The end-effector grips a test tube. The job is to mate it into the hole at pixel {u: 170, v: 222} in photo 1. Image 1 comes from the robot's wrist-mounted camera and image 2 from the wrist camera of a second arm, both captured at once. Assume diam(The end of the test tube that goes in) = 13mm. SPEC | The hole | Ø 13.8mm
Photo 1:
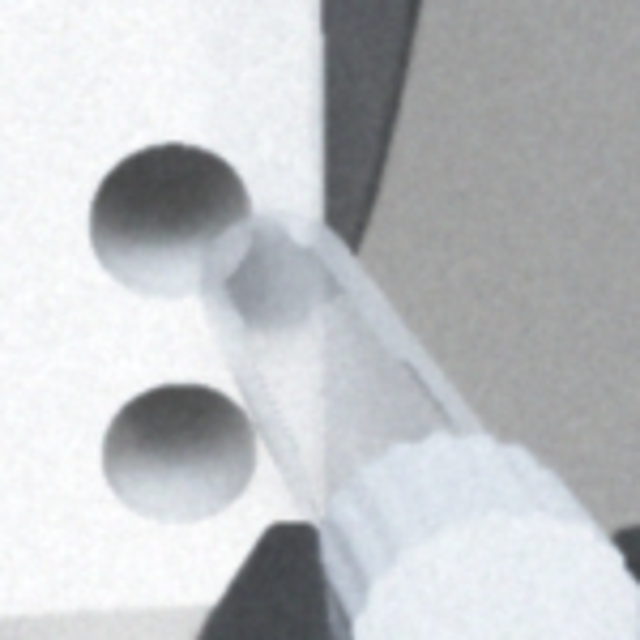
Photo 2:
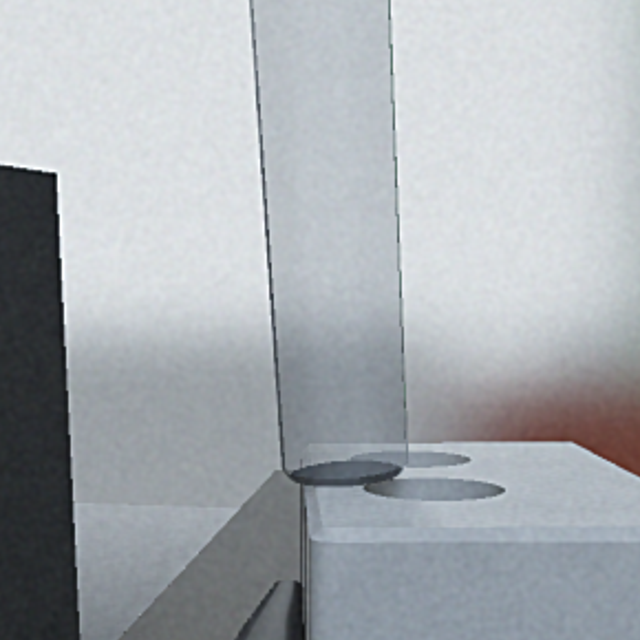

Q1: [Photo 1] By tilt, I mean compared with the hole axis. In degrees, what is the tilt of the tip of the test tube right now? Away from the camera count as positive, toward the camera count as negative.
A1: +3°
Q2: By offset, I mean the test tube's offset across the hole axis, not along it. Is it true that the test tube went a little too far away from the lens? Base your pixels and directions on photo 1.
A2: Yes
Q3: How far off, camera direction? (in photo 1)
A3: 7 mm too far from the camera.
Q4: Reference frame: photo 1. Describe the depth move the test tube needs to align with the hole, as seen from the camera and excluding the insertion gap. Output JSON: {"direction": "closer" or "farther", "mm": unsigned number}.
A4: {"direction": "closer", "mm": 7}
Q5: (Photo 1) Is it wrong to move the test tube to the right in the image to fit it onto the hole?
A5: Yes
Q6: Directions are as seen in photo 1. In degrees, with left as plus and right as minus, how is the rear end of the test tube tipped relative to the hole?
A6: -5°
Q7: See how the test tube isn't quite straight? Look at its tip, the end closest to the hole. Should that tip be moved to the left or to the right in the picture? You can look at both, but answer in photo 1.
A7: Right
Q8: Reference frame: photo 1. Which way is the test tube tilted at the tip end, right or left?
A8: Left
